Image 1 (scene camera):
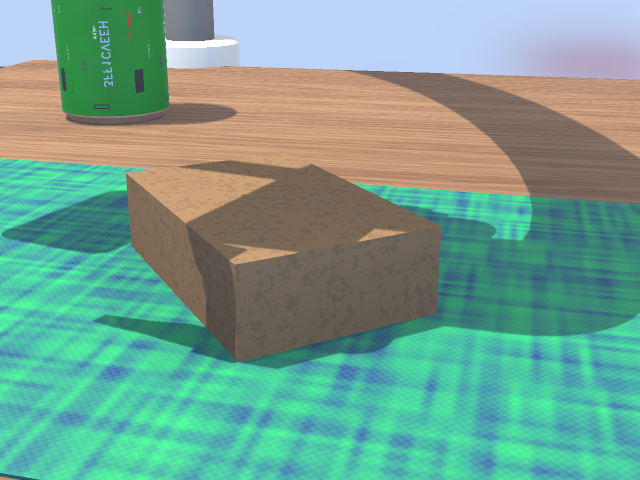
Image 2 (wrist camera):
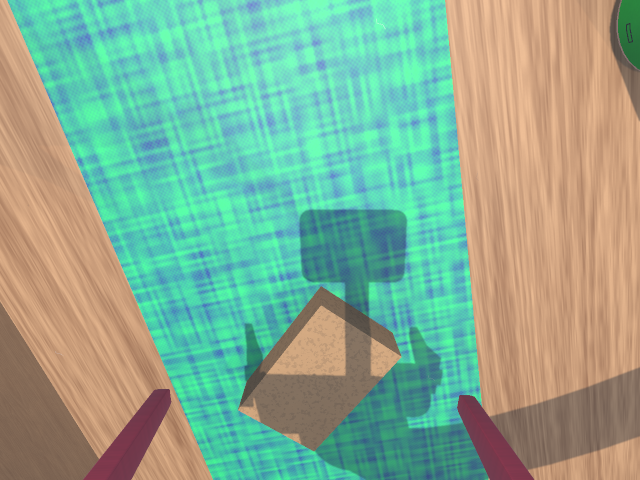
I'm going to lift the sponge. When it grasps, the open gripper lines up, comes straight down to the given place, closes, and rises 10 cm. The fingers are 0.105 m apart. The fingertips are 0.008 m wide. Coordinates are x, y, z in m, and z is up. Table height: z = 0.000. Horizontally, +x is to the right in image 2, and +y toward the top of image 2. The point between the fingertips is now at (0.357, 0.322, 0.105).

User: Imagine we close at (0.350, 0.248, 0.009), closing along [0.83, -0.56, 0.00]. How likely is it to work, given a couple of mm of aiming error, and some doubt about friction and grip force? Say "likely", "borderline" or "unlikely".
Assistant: likely
